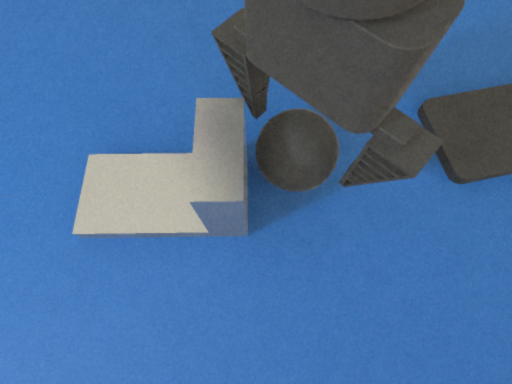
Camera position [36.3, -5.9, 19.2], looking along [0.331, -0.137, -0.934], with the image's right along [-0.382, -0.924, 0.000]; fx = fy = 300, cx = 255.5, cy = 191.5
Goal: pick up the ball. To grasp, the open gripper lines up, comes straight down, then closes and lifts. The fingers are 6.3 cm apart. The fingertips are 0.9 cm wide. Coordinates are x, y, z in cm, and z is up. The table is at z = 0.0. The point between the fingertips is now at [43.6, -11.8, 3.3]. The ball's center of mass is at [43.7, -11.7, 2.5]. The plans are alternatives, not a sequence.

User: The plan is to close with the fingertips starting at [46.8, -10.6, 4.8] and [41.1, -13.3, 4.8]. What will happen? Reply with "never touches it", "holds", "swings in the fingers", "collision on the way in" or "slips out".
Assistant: slips out

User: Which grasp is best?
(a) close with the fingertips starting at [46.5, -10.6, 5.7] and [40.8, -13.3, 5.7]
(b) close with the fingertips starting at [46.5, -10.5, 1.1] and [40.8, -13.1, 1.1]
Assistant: (b)

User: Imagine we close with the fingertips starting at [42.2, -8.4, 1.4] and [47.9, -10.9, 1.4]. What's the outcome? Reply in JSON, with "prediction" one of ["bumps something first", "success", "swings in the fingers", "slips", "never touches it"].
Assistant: {"prediction": "bumps something first"}
